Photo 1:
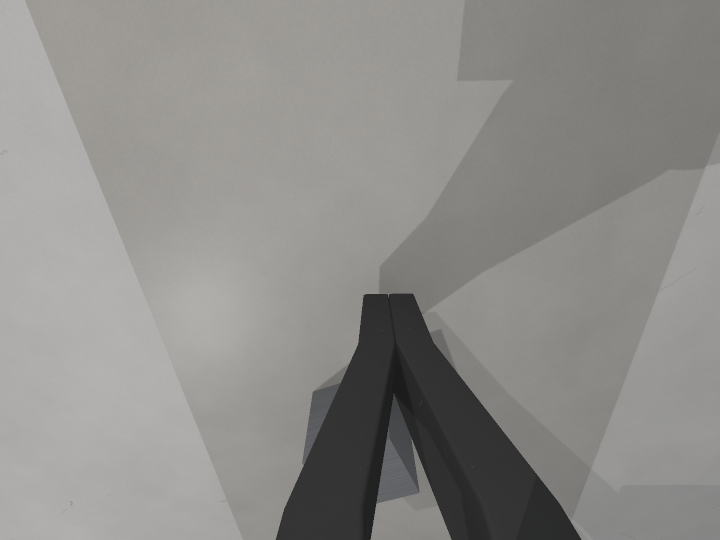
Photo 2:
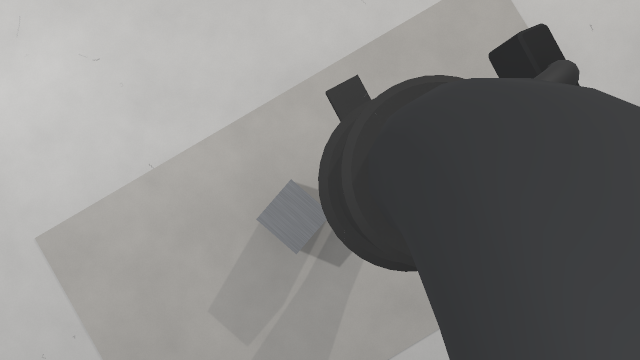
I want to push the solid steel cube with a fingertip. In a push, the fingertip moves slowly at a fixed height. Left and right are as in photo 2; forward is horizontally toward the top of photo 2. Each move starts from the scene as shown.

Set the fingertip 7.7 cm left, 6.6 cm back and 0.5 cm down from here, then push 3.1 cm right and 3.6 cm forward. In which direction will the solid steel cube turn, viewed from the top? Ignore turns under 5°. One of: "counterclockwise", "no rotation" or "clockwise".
counterclockwise

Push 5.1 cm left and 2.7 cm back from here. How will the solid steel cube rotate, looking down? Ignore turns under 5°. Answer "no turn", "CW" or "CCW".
CW

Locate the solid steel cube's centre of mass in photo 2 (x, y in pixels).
(294, 216)

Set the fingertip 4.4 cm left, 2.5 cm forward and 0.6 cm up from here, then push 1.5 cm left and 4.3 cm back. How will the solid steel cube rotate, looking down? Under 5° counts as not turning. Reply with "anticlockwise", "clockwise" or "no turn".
anticlockwise

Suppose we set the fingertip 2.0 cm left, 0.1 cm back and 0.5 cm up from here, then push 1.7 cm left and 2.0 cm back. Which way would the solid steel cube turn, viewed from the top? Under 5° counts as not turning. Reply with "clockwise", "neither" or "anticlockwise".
clockwise

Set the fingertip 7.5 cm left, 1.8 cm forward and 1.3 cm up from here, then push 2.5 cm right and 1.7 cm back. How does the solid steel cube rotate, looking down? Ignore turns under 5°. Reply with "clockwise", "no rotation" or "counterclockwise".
clockwise

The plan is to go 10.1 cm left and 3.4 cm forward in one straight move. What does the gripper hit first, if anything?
The solid steel cube

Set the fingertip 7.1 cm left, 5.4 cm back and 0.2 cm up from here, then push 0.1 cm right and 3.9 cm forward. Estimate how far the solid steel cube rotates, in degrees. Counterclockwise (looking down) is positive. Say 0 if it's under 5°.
-21

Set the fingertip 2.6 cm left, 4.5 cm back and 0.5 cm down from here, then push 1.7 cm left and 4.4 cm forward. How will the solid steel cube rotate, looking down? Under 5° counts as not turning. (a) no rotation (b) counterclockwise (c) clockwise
b

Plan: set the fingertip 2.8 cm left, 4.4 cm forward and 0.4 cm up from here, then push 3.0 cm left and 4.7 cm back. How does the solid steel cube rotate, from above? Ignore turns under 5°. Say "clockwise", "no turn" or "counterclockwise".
counterclockwise

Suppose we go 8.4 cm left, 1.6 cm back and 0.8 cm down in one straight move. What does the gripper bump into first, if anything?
The solid steel cube
